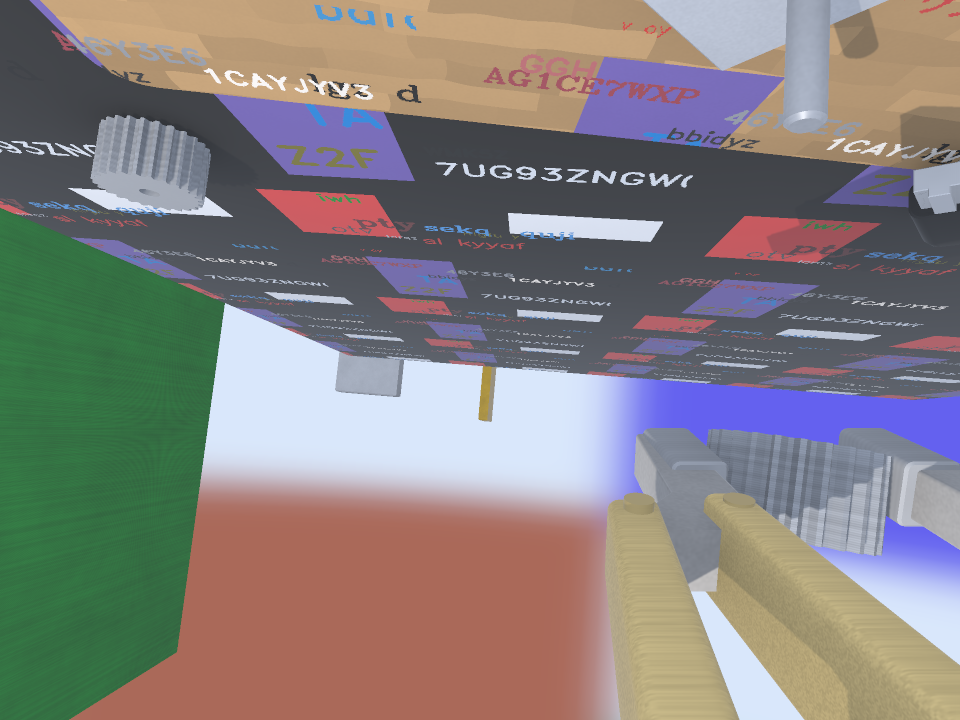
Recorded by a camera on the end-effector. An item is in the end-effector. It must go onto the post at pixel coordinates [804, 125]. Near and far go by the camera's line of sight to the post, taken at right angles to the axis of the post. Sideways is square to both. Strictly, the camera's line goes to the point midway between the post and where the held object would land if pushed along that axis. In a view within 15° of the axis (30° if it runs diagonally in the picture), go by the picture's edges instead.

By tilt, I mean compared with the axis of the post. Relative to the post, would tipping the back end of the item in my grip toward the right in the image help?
Yes
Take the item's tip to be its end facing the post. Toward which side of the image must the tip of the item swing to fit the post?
Left
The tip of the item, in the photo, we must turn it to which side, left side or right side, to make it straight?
left
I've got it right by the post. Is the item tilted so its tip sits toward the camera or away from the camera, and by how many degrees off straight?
Tip away from the camera, 3°
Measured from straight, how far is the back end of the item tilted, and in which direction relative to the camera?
3°, toward the camera
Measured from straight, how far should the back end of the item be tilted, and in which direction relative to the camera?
3°, away from the camera
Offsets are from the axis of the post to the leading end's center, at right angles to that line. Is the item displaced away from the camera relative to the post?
Yes
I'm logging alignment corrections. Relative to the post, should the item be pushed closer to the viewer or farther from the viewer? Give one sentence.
It should be pushed closer to the viewer.
